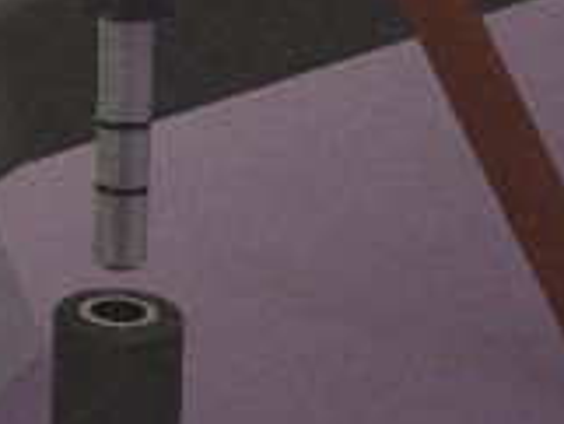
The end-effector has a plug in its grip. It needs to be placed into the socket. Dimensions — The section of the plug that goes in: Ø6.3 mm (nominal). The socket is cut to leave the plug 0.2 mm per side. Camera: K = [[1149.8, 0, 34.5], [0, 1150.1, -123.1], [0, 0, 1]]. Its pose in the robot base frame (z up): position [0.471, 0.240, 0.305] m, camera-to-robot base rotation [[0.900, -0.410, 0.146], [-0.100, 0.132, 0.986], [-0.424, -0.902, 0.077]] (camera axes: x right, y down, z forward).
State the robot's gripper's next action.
It's lined up and straight, so push it straight in.
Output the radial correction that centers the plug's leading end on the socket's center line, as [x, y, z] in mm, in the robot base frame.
[0.0, 0.0, 0.0]
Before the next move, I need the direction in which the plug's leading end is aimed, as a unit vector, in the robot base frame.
[-0.43, 0.15, -0.89]
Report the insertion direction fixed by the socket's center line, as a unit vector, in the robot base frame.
[-0.43, 0.15, -0.89]
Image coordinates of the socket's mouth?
[118, 311]
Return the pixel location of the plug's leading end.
[119, 265]
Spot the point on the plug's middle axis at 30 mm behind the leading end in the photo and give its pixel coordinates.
[127, 11]
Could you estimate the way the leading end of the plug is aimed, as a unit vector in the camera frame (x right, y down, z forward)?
[-0.03, 1.00, 0.01]
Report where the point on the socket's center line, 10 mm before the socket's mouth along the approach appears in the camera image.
[120, 226]
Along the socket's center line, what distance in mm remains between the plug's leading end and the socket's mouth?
5.4 mm
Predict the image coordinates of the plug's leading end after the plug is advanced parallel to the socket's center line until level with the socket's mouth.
[118, 311]
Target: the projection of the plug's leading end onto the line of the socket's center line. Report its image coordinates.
[119, 265]
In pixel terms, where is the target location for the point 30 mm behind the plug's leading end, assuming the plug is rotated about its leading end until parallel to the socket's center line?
[127, 11]
